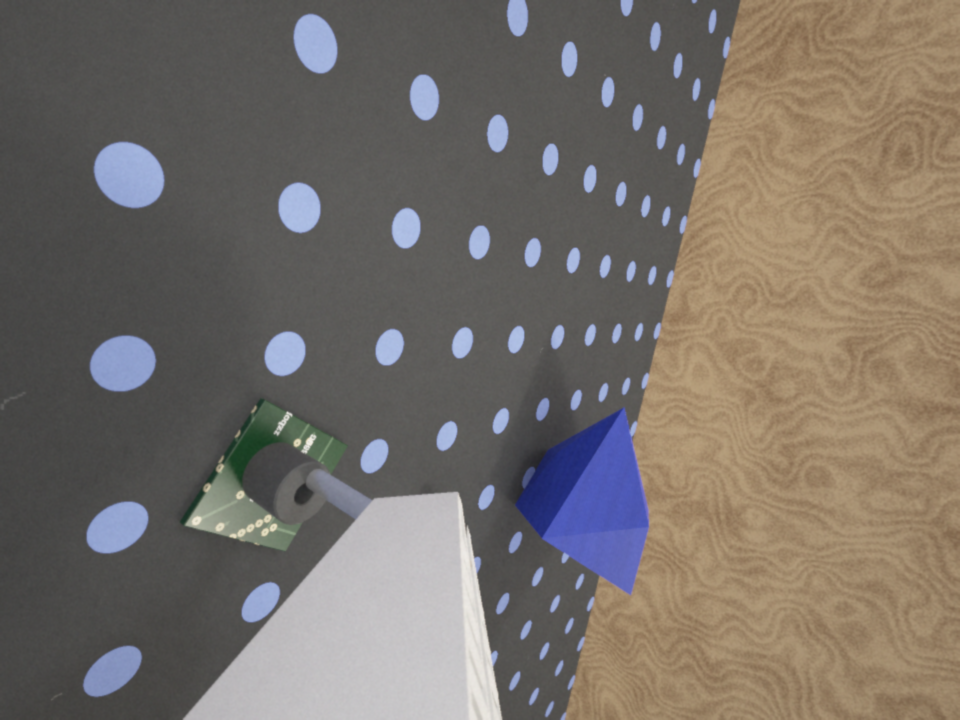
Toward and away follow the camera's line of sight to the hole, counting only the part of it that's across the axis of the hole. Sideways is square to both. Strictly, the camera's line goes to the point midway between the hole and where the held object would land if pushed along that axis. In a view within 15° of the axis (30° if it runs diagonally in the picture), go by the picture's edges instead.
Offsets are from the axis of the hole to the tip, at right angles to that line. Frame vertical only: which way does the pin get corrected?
Toward the bottom
